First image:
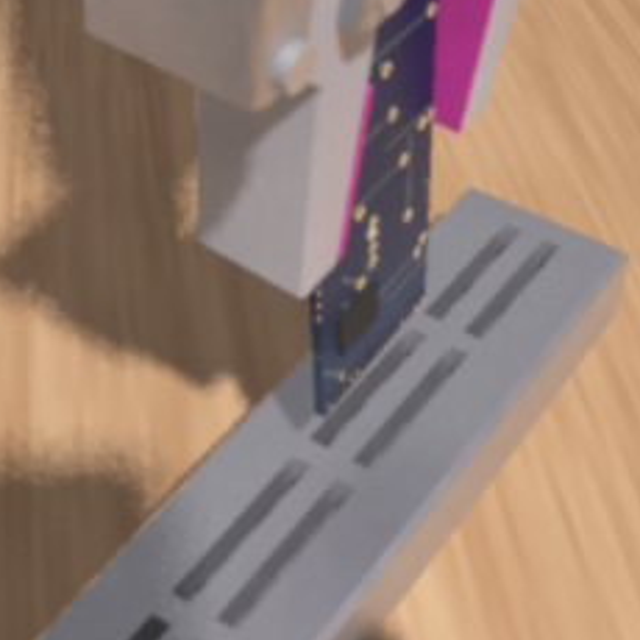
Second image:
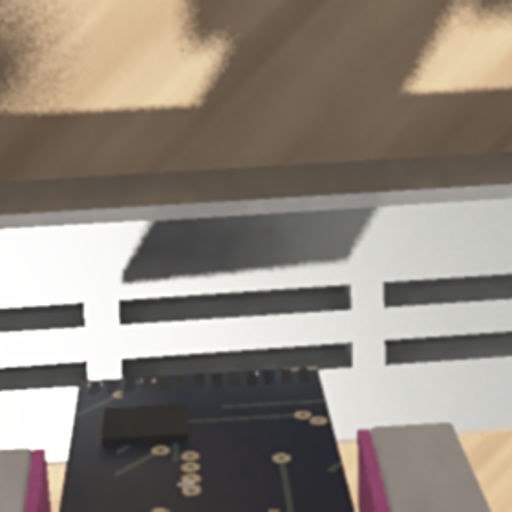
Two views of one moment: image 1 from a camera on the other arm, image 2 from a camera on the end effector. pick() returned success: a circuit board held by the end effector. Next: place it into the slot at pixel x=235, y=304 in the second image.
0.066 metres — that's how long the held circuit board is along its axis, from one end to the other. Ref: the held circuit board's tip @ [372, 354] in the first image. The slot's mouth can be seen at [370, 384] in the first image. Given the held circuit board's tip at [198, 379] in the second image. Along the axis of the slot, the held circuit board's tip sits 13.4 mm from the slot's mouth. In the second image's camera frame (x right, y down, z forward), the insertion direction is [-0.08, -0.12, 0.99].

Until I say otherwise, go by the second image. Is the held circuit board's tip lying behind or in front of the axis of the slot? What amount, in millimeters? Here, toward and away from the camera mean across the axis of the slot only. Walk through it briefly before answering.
The second image: tip at [198, 379], slot at [235, 304]
The first image: tip at [372, 354], slot at [370, 384]
Let g be the gap along the axis, d the offset away from the second image's camera, and s the offset to the right in the second image
s ≈ -6.4 mm
In the second image it looks 6.9 mm out along the axis: 0.38 g + 0.93 d + 0.04 s = 6.9
In the first image it looks 4.4 mm out along the axis: 0.69 g - 0.25 d + 0.68 s = 4.4
Solving: g = 13.5 mm, d = 2.2 mm
Answer: Behind, 2.2 mm
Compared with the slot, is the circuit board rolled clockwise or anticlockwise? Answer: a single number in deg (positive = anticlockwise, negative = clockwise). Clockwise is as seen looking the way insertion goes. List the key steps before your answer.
Across its tip, its midline runs from [79, 386] to [317, 372]
Matched to the slot, that would run from [79, 384] to [317, 373]
So it's rolled about 1° anticlockwise
Answer: 1
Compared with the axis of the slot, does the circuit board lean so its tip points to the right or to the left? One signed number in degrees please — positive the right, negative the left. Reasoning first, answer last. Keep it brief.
Tip at [198, 379]
20 mm back along its center line: [203, 463]
If it were straight, that would be at [213, 463]
The difference has a component of 10.5 px to the left
At about 9.86 px/mm, that's 10.5 / 9.86 = 1.1 mm
Its rear end leans asin(1.1 / 20) = 3° that way, so its tip points to the right
Answer: 3
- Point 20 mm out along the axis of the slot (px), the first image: [375, 289]
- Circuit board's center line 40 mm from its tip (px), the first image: [372, 134]
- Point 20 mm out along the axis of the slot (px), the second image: [254, 371]
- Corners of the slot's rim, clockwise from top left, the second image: [117, 299], [351, 284], [351, 310], [118, 325]
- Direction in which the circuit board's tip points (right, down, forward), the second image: [-0.02, -0.12, 0.99]
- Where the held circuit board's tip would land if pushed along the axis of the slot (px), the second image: [190, 333]
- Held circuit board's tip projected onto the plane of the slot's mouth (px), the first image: [369, 416]
